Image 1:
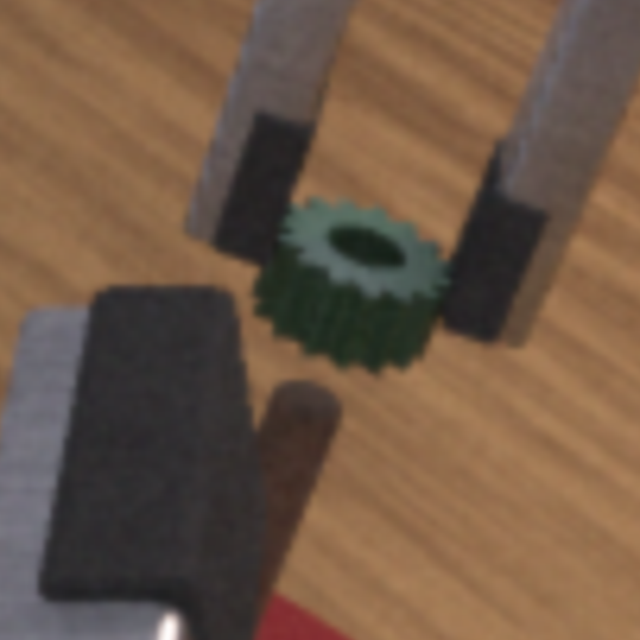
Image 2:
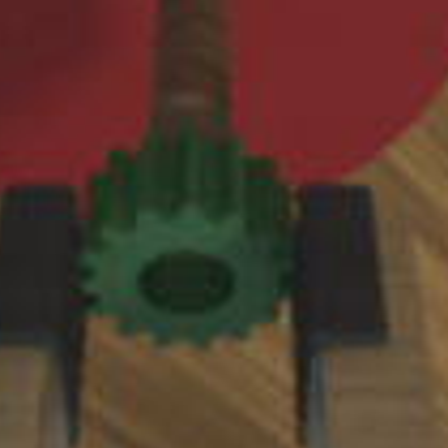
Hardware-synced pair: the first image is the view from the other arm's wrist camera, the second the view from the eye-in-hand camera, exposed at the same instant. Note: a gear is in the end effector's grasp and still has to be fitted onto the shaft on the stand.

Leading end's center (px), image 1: (338, 321)
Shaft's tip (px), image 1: (311, 394)
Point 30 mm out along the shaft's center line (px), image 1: (382, 209)
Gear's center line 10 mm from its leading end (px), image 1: (361, 262)
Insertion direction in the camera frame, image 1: [-0.37, 0.84, 0.40]
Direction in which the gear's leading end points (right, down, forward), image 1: [-0.36, 0.80, 0.49]
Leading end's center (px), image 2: (188, 204)
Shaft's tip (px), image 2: (190, 131)
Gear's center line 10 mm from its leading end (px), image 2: (186, 267)
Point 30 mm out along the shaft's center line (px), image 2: (188, 297)
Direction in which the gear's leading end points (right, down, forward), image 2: [0.00, -0.74, 0.67]
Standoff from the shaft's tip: 13 mm
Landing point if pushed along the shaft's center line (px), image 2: (189, 140)
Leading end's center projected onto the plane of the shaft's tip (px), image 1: (308, 398)

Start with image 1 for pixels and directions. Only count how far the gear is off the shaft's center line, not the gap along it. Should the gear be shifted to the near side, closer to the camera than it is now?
No

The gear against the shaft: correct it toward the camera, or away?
away

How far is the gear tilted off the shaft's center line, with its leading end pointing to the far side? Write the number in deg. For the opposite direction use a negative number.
6

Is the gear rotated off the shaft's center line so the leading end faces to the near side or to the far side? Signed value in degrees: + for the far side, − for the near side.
6
